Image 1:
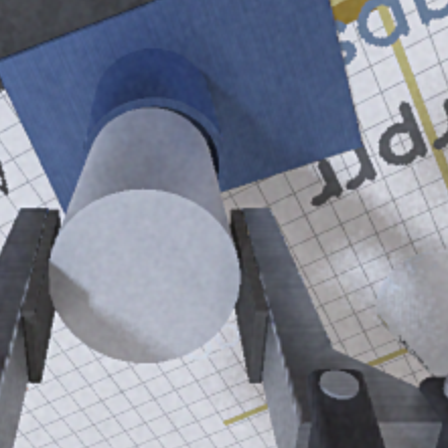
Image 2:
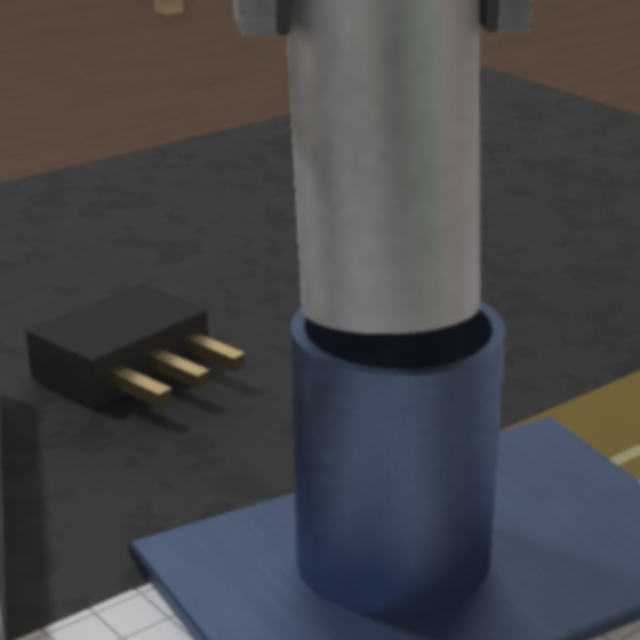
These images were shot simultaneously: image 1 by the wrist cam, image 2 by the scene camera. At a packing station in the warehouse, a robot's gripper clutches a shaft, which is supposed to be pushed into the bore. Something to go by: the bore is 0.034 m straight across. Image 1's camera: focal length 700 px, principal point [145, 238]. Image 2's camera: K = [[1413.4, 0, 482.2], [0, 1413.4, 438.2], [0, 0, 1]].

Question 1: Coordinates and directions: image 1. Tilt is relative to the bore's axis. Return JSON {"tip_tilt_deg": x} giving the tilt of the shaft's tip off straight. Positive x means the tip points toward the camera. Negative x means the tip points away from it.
{"tip_tilt_deg": -8}

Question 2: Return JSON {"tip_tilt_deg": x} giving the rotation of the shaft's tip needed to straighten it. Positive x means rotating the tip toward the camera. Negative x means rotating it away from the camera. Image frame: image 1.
{"tip_tilt_deg": 8}

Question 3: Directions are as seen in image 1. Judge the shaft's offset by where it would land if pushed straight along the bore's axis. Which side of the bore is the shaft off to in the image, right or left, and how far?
Left, 1 mm

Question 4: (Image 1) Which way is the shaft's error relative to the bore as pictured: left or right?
Left

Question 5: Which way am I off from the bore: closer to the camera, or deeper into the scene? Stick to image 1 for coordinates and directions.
Closer to the camera.

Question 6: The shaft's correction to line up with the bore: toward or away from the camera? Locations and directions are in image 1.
Away
